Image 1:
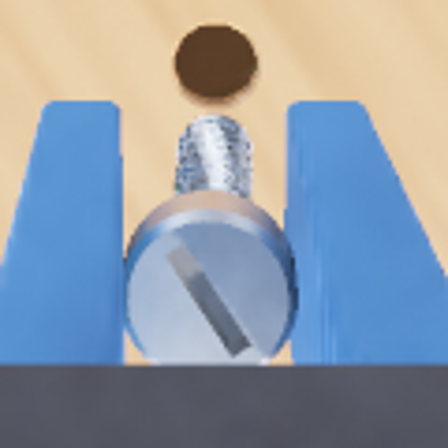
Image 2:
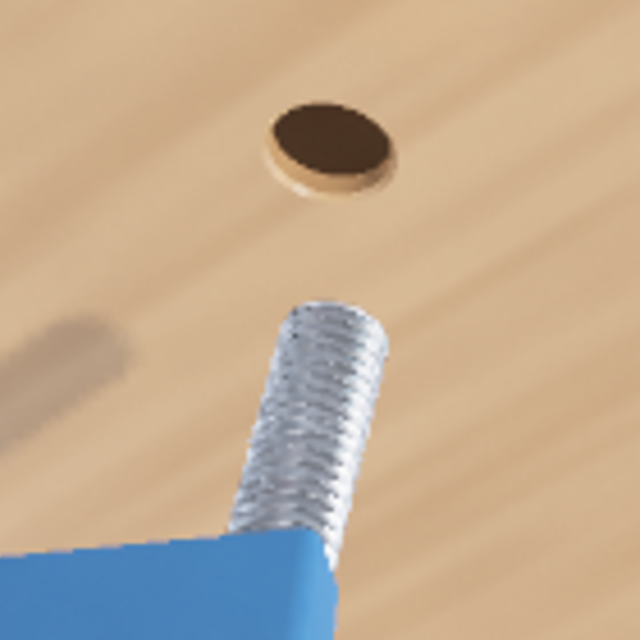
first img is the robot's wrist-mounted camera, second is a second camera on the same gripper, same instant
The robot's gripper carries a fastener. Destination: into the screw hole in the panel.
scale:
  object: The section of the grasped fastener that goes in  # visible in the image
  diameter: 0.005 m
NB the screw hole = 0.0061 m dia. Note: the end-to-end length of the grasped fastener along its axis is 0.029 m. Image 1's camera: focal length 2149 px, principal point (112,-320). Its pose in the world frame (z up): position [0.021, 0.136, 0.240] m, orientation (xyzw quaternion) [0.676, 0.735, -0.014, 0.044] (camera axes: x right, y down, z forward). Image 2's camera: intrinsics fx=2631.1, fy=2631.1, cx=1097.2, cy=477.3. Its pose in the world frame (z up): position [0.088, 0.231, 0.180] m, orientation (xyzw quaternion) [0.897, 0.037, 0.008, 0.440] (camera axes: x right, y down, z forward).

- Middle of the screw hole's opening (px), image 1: (215,65)
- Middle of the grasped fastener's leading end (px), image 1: (215,148)
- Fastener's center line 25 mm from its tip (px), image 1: (209,272)
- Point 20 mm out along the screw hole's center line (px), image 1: (222,163)
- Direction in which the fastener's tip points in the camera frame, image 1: [0.06, -0.05, 1.00]
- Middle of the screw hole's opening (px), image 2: (329,153)
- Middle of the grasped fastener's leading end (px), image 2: (336,332)
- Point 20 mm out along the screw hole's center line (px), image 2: (275,449)
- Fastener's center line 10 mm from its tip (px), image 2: (294,497)
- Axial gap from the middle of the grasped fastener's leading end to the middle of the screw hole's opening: 12.4 mm
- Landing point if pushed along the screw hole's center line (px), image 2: (366,156)
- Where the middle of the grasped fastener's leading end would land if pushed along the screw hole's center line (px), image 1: (211,89)

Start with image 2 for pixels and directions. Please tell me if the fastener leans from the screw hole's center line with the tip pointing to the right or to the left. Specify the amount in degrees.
Right, 3.4°

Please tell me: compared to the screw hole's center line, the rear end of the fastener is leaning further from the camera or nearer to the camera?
Further

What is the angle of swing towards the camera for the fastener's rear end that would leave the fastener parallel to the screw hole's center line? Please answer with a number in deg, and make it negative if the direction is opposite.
+3.3

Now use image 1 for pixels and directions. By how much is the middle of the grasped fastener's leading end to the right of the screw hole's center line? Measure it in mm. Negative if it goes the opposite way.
-0.4

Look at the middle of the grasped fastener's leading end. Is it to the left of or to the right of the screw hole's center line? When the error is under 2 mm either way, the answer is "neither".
neither
